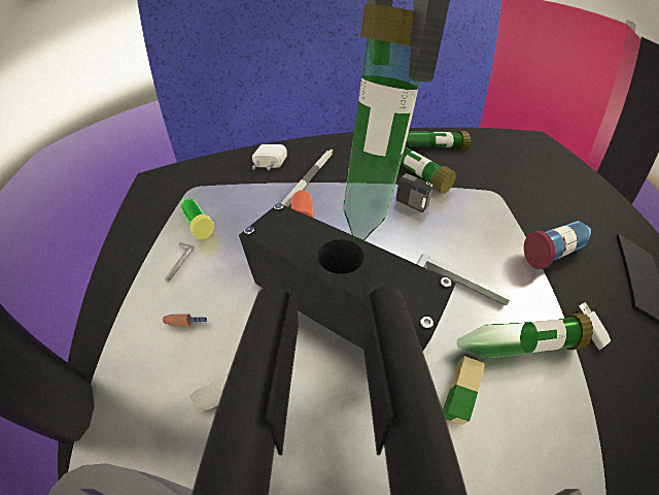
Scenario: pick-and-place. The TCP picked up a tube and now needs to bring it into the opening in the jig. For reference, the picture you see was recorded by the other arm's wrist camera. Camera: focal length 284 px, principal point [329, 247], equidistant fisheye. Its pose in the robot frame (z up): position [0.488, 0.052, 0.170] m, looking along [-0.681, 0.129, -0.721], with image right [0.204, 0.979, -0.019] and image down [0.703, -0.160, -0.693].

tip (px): [358, 239]
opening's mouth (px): [340, 255]
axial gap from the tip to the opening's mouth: 9.4 mm
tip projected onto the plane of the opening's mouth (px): [357, 251]
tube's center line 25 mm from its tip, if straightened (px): [361, 202]
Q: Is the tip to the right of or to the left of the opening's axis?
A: right
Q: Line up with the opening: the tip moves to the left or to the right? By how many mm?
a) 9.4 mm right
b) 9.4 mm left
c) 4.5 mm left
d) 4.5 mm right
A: b
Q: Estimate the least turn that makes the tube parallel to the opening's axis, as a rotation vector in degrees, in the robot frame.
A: [6, 0, 0]
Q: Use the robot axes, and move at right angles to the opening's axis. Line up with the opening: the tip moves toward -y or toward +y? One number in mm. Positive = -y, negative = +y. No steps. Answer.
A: +10.2
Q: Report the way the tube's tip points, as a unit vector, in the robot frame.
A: [0.00, -0.11, -0.99]
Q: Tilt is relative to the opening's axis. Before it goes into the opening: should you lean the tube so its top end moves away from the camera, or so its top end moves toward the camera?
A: toward
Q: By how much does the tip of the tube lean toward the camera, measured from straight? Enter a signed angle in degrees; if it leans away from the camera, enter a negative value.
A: 2°
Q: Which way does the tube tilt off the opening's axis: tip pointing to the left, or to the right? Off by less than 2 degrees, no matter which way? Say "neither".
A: left
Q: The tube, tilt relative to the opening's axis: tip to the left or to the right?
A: left
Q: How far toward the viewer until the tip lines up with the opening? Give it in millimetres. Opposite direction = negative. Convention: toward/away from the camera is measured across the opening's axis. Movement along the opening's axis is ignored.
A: +4.0
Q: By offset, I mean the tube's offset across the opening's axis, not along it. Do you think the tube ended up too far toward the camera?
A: No
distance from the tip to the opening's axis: 10.2 mm
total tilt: 6 degrees
